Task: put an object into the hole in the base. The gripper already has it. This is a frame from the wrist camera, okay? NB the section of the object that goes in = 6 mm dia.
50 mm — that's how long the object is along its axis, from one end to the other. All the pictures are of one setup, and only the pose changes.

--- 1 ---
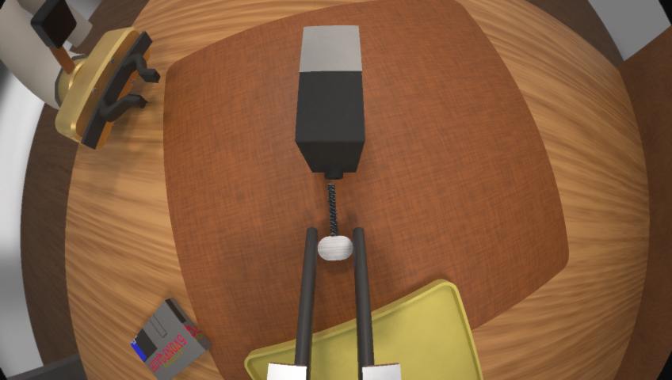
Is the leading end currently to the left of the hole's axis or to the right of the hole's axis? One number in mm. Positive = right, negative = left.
-1.7

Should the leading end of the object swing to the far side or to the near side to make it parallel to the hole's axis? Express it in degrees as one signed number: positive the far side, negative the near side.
4

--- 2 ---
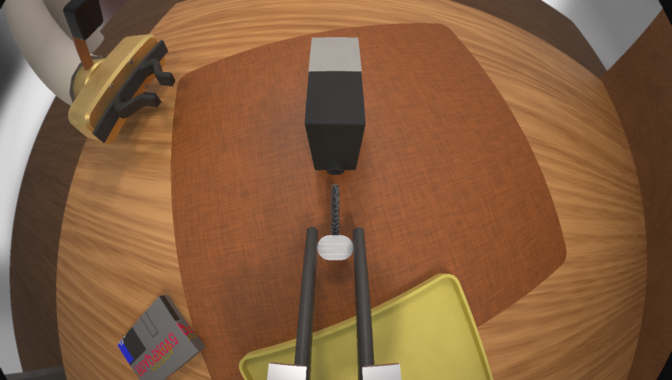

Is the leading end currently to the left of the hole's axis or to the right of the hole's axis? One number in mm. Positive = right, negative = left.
0.0

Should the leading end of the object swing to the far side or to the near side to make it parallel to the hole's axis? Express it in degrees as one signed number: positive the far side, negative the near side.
0

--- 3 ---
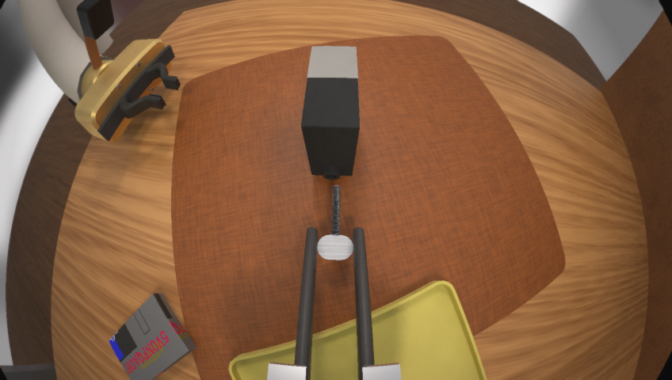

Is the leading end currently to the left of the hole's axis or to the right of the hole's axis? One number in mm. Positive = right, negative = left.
4.0

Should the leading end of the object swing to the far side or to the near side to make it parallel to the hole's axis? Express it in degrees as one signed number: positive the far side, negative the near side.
0

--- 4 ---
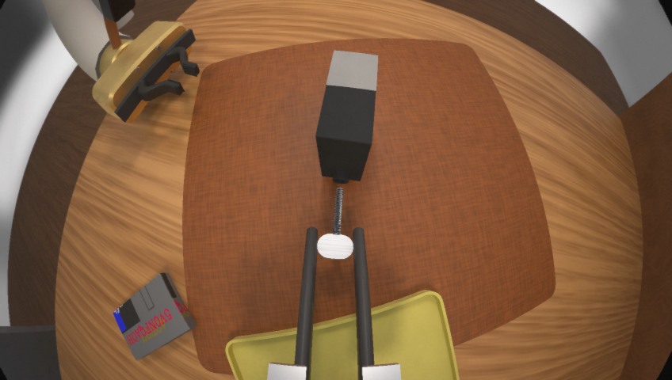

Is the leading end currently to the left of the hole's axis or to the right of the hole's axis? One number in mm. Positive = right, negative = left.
0.6

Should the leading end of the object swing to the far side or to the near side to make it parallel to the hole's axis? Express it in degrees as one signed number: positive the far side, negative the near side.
-12

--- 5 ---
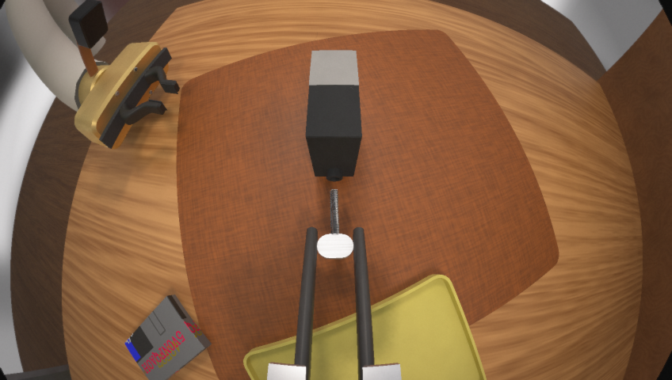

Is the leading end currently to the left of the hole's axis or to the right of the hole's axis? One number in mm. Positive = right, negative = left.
-0.3

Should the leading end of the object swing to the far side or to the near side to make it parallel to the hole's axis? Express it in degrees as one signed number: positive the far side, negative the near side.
-16

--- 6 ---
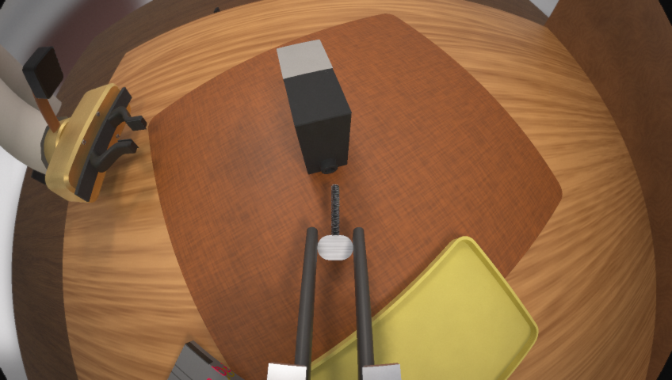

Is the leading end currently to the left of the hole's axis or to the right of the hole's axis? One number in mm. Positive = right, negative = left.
0.6

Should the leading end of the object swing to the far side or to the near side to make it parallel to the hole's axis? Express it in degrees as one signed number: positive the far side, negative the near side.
2

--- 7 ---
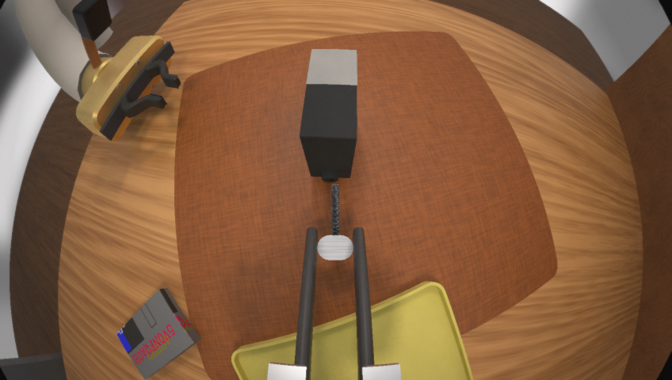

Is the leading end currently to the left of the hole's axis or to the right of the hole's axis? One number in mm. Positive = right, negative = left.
4.2

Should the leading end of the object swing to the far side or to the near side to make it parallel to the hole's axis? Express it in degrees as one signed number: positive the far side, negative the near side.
0
